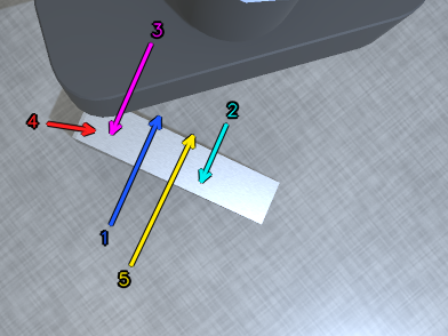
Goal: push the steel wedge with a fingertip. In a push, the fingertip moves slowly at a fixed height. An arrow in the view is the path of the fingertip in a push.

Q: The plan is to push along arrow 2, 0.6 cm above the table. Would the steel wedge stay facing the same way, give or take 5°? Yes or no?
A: No
